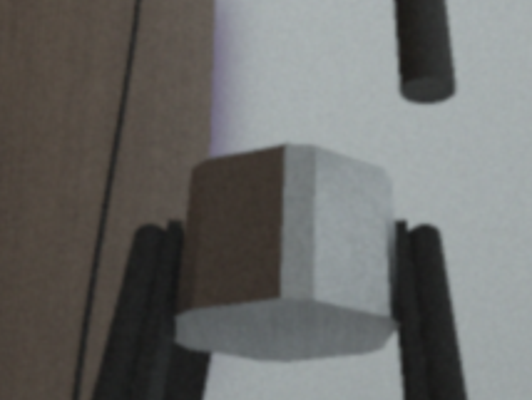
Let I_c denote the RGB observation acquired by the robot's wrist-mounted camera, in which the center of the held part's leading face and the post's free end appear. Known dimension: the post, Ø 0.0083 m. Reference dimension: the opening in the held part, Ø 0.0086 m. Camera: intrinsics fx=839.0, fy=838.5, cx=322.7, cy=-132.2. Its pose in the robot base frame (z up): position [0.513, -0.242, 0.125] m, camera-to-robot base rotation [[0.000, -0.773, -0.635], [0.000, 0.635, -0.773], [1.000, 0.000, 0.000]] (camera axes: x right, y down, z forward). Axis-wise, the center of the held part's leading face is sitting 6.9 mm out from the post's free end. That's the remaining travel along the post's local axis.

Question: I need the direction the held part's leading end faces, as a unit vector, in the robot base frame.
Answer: [0.14, -0.99, 0.00]
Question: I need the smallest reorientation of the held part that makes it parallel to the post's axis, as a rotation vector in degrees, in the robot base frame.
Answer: [0, 0, 0]
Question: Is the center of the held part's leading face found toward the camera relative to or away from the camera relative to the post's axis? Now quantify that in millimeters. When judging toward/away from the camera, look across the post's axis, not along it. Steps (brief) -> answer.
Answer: Leading end at [288, 188], post at [428, 91]
Gap along the axis ≈ 6.9 mm
Pushed straight on, it lands at [290, 146]
Its miss has a component of 52.2 px away from the camera
Scale that way ≈ 2.97 px/mm
Offset = 52.2 / 2.97 = 17.6 mm
Answer: Away, 17.6 mm
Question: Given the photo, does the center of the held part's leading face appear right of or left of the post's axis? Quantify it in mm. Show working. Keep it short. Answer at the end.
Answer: Leading end at [288, 188], post at [428, 91]
Gap along the axis ≈ 6.9 mm
Pushed straight on, it lands at [290, 146]
Its miss has a component of 139.1 px left
Scale that way ≈ 6.5 px/mm
Offset = 139.1 / 6.5 = 21.4 mm
Answer: Left, 21.4 mm
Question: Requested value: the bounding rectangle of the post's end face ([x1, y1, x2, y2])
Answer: [399, 77, 456, 104]
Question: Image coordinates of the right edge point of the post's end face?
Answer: [456, 90]
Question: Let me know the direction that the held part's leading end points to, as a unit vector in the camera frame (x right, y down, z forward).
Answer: [0.00, -0.74, 0.68]
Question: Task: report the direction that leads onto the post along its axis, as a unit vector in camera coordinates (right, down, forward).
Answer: [0.00, -0.74, 0.68]
